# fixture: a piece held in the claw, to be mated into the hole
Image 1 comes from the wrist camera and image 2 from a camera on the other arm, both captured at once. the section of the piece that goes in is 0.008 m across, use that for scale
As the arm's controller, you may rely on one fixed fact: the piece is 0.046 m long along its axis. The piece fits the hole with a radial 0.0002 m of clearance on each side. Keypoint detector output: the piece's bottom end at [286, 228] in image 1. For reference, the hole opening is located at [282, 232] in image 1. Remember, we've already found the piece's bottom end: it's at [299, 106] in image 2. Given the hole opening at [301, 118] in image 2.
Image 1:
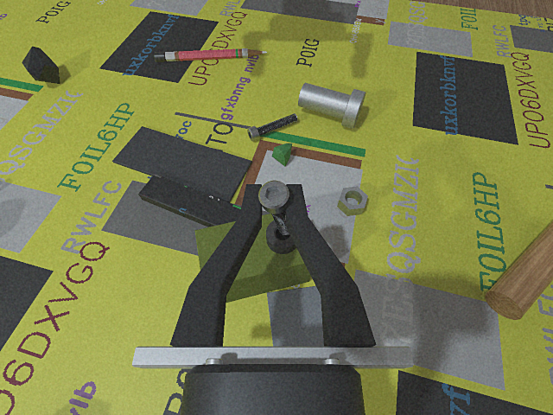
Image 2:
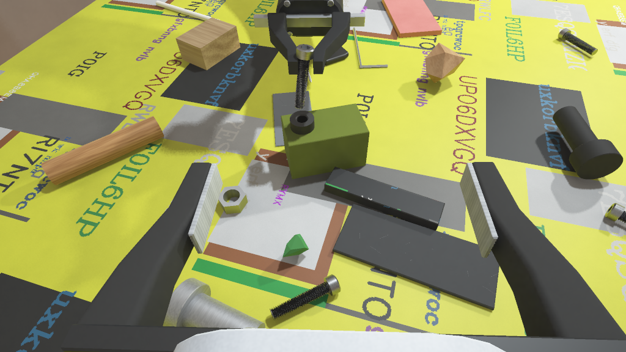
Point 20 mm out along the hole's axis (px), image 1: [283, 215]
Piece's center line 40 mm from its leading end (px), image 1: [275, 199]
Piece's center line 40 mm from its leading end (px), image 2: [304, 55]
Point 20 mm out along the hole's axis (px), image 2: [300, 97]
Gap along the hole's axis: 9.8 mm
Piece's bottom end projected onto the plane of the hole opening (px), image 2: [300, 116]
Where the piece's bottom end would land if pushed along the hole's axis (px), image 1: [285, 236]
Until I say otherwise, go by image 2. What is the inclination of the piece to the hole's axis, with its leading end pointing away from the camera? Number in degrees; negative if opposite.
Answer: -8.6
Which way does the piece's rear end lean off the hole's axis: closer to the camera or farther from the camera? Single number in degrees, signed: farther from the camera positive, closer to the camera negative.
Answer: 8.6
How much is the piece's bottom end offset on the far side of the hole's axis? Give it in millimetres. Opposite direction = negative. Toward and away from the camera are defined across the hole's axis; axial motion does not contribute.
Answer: 2.5
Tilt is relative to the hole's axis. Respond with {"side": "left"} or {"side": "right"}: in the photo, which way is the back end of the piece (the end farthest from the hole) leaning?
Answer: {"side": "right"}
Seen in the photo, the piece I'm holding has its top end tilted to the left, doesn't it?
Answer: No
